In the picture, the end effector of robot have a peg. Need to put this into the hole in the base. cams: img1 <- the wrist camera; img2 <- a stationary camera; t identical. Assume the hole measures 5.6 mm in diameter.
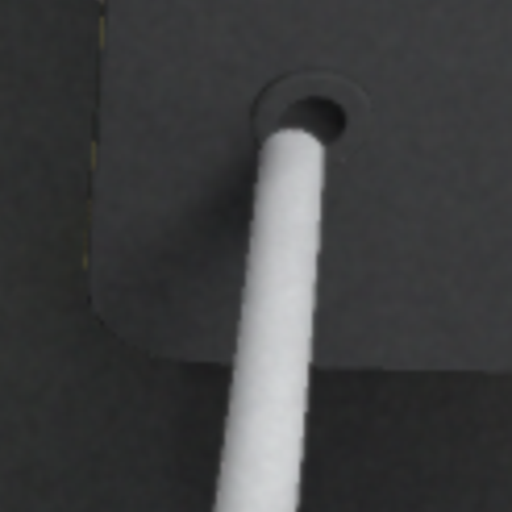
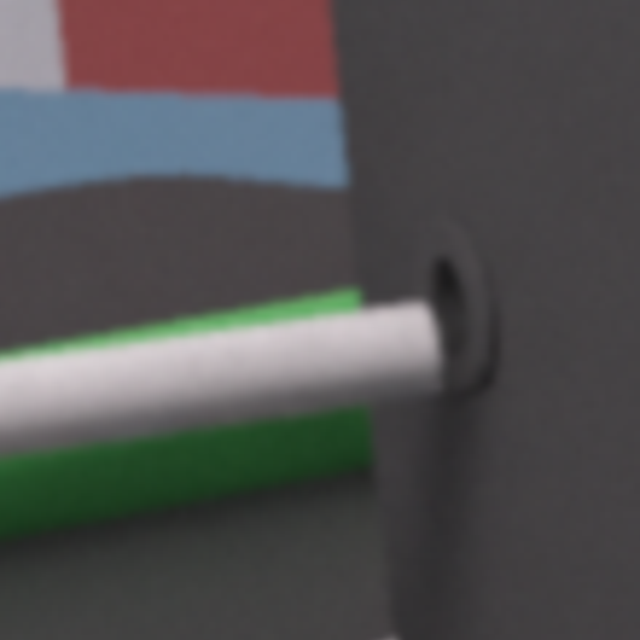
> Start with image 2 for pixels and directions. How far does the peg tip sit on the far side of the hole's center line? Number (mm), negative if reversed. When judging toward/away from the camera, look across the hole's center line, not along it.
+1.8
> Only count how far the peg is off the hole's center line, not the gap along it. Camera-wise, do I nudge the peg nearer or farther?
nearer
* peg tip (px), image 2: (437, 347)
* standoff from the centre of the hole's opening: 0.4 mm
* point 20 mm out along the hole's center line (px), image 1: (330, 291)
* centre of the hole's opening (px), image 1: (312, 125)
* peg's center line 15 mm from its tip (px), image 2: (185, 383)
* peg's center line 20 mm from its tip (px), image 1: (277, 315)
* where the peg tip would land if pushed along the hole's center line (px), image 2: (443, 346)
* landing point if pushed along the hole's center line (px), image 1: (292, 147)
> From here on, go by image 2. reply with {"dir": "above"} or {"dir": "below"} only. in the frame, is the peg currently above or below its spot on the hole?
{"dir": "below"}
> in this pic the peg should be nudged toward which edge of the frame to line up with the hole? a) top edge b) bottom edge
a
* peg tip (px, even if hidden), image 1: (292, 150)
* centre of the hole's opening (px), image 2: (448, 307)
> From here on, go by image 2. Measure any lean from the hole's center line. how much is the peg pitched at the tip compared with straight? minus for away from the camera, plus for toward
+6°
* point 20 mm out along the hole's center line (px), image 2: (119, 357)
